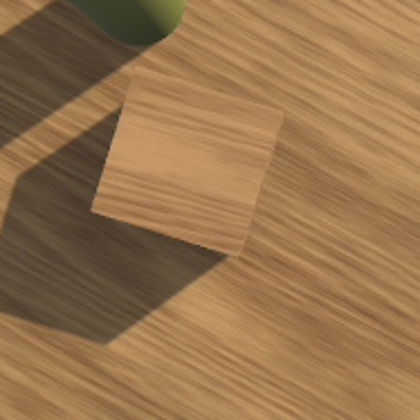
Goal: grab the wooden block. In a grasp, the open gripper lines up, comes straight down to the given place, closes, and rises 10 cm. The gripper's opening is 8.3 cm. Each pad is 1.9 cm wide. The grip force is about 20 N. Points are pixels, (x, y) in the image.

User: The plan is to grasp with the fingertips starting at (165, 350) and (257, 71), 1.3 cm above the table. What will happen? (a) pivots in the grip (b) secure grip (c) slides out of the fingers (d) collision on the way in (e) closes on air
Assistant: b
